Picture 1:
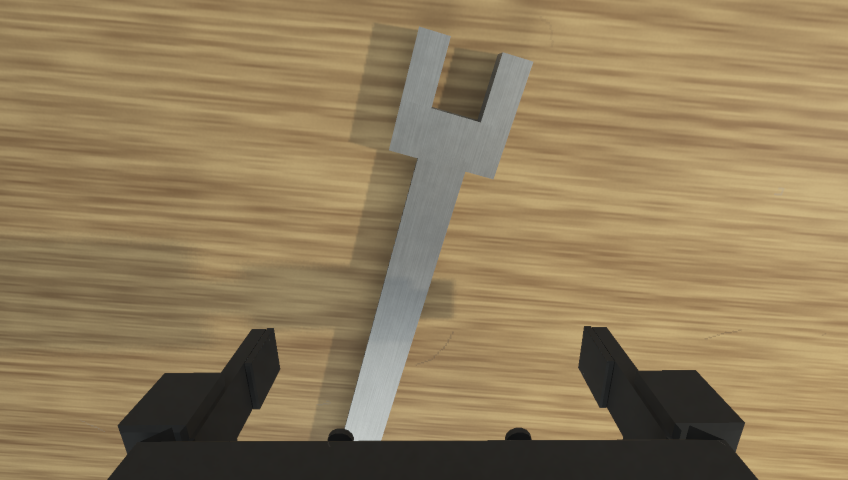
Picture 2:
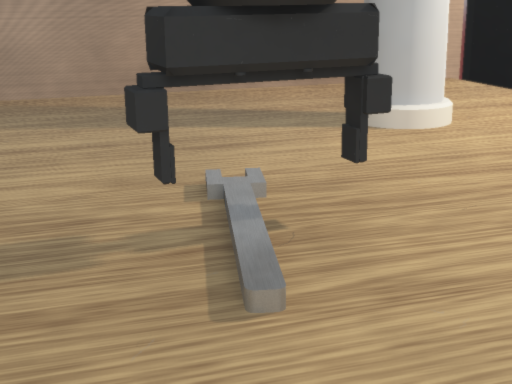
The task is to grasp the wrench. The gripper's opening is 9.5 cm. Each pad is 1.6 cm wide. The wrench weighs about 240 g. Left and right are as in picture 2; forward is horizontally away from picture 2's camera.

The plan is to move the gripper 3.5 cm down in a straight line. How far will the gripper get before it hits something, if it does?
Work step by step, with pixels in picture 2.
Path of the gripper's tip: (264, 169) to (264, 236)
Height above the table: 3.0 cm to -0.5 cm
After 3.1 cm, a finger hits the table at (342, 211).
Answer: About 3.1 cm
